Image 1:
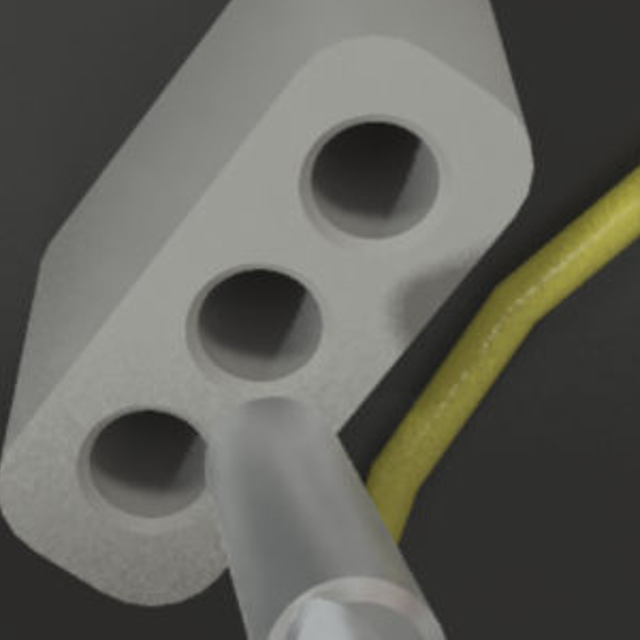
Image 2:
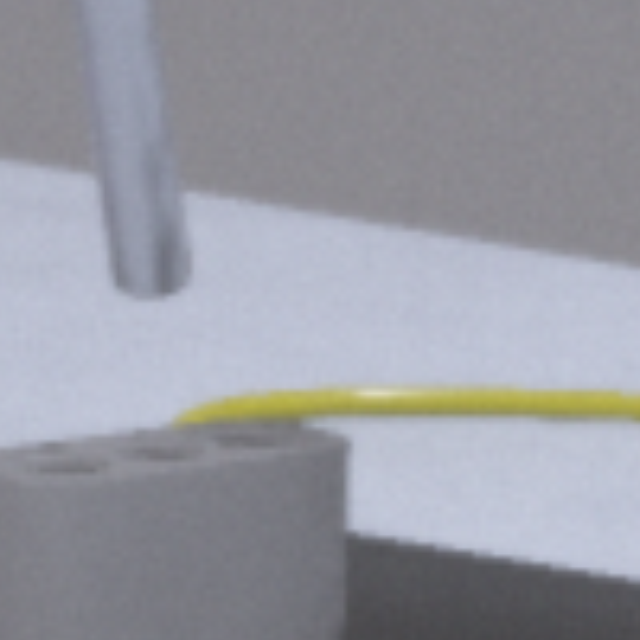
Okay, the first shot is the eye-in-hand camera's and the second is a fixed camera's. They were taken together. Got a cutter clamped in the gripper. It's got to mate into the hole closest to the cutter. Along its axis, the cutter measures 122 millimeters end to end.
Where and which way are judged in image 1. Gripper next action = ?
Swing the cutter's rear end 5.2° to the left and 16.5° away from the viewer, pivoting on its leading end. Shift the cutter 1.0 mm to the left. Then slide it straight in.
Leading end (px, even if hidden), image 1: [272, 462]
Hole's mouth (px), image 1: [260, 331]
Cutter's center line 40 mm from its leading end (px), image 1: [329, 603]
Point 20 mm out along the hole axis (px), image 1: [260, 438]
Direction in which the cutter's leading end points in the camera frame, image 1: [-0.05, -0.04, 1.00]
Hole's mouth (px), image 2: [156, 450]
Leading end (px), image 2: [153, 284]
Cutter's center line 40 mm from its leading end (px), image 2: [117, 20]
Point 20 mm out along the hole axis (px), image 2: [159, 313]
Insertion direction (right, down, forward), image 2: [-0.08, 0.96, 0.28]
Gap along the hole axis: 24.1 mm
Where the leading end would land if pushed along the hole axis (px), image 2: [149, 449]
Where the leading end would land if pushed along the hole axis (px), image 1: [270, 331]

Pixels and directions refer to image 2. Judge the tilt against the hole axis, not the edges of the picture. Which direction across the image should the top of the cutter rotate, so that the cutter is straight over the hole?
Right
